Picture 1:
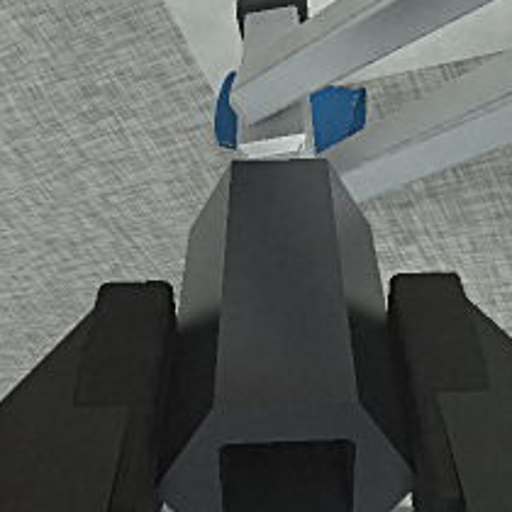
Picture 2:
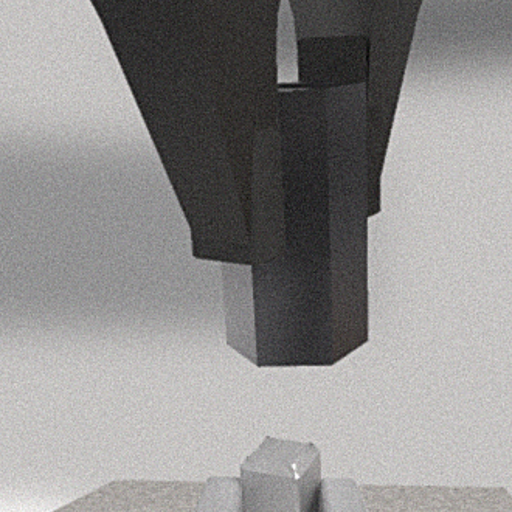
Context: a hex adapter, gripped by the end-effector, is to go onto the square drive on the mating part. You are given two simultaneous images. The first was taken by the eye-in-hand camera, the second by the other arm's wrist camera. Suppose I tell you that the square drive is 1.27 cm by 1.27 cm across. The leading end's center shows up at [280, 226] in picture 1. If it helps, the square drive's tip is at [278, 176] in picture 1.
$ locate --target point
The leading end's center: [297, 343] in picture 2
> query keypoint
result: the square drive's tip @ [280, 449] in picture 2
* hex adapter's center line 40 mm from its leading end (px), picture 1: [286, 438]
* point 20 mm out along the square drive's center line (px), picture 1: [280, 242]
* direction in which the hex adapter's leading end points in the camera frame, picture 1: [-0.07, -0.55, 0.83]
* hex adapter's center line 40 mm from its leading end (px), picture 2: [288, 123]
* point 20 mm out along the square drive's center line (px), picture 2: [275, 355]
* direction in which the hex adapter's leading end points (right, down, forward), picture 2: [0.05, 0.94, 0.33]
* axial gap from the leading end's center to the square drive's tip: 0.023 m
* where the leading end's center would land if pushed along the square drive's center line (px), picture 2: [301, 455]
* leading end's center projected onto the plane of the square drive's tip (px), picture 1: [278, 150]

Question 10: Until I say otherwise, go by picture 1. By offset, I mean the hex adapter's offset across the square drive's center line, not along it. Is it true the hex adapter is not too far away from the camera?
Yes

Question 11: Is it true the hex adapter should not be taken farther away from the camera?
No

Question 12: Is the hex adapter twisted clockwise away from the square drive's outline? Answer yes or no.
Yes

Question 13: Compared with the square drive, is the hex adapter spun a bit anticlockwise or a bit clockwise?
clockwise
